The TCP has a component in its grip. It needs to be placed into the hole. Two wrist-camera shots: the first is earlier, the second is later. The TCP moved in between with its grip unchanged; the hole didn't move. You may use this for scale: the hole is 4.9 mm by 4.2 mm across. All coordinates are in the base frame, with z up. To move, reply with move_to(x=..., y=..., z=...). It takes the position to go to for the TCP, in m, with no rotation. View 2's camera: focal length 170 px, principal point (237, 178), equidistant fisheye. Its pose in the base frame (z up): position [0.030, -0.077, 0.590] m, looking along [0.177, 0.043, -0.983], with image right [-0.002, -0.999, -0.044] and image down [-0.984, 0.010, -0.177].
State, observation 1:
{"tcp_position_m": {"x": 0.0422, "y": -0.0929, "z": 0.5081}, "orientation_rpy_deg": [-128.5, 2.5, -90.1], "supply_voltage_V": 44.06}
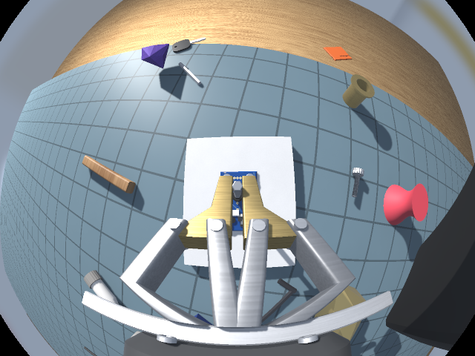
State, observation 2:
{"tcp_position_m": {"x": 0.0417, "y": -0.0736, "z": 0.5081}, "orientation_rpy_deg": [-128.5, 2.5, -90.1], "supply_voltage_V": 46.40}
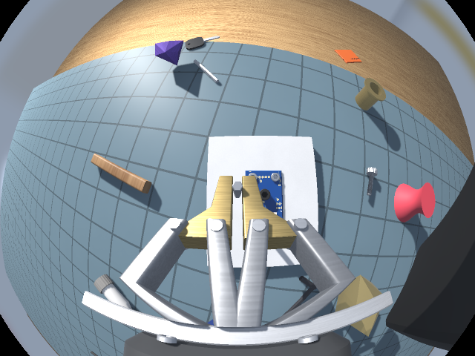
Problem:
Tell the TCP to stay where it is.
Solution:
move_to(x=0.0417, y=-0.0736, z=0.5081)

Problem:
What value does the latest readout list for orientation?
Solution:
[-128.5, 2.5, -90.1]

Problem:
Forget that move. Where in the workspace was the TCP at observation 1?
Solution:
{"x": 0.0422, "y": -0.0929, "z": 0.5081}
